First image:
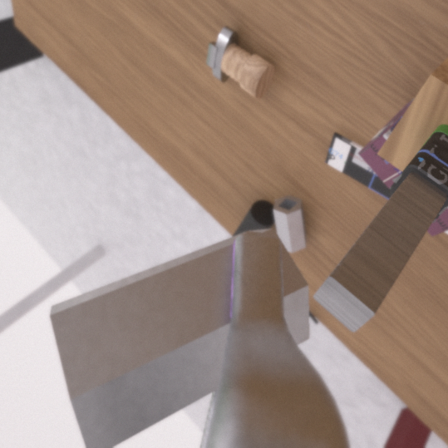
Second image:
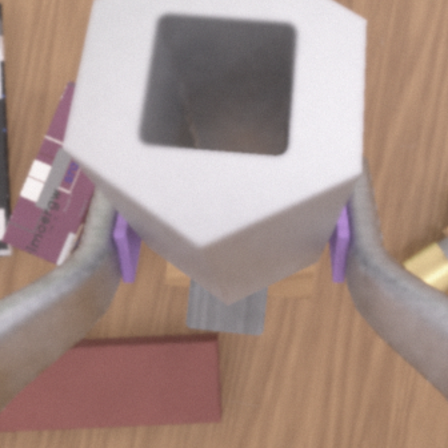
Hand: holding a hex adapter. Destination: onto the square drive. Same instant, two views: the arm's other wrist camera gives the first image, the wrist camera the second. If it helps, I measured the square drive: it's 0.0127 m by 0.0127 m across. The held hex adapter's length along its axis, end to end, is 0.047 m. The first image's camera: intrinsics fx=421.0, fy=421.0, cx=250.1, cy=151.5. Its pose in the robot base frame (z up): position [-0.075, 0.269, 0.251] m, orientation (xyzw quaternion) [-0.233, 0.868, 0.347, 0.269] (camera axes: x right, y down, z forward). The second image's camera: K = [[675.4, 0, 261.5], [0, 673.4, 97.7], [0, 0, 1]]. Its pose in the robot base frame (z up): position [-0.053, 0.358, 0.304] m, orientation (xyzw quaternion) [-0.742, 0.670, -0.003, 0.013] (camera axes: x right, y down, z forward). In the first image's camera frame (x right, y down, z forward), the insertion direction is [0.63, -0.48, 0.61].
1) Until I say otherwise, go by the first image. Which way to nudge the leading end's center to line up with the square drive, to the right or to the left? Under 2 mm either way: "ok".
Right
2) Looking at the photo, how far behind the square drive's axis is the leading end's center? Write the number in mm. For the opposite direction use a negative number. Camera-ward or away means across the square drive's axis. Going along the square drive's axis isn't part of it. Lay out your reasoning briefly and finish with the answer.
The first image: leading end at [277, 280], square drive at [341, 305]
The second image: leading end at [237, 207], square drive at [228, 292]
Let g be the gap along the axis, d the offset away from the first image's camera, and s the offset to the right in the first image
s ≈ -15.0 mm
In the first image it looks 5.0 mm out along the axis: 0.85 g + 0.53 d + 0.04 s = 5.0
In the second image it looks -1.6 mm across the axis (right is positive): -0.99 d + 0.13 s = -1.6
Solving: g = 6.8 mm, d = -0.4 mm
=> -0.4
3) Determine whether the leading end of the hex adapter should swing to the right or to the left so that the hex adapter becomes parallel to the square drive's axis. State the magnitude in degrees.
Left, 21°
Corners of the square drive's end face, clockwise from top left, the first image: [330, 275], [375, 314], [353, 333], [312, 297]
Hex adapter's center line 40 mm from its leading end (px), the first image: [107, 357]
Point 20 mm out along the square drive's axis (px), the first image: [294, 372]
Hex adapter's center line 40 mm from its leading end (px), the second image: [224, 111]
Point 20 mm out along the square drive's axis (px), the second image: [218, 332]
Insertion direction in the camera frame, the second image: [0.01, 0.02, 1.00]
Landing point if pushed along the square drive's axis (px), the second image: [239, 201]
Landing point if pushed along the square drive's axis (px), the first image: [293, 262]
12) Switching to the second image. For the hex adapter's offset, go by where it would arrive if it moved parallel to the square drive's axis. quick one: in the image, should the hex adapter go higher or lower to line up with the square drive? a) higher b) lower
b
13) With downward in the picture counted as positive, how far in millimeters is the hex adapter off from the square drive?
-14.9 mm
